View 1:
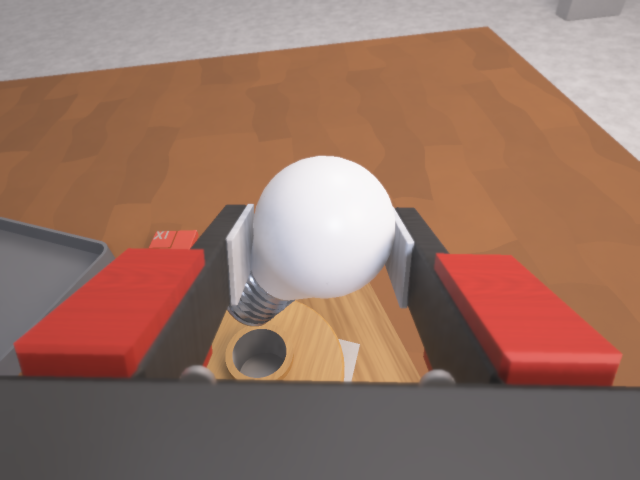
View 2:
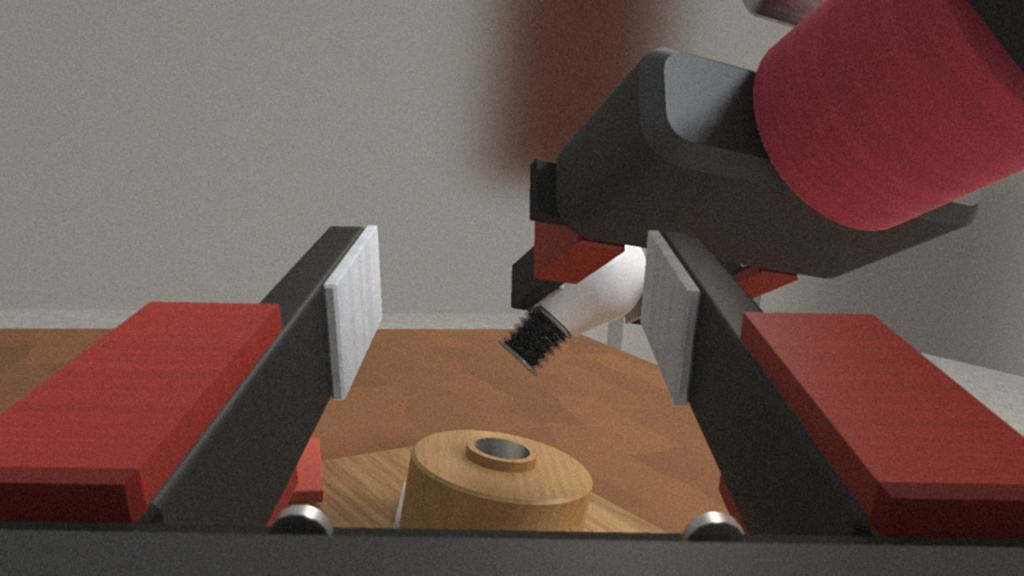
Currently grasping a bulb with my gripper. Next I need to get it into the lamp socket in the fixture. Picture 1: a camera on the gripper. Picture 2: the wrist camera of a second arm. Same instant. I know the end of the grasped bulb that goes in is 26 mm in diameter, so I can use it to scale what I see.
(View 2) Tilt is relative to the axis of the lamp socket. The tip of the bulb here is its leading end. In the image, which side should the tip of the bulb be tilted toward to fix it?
Right
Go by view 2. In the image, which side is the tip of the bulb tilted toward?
Left
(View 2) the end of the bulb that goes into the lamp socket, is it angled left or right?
left
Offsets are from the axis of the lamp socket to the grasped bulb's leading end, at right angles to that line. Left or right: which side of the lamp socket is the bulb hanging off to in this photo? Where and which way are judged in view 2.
left
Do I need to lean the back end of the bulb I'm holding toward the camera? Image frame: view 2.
Yes.
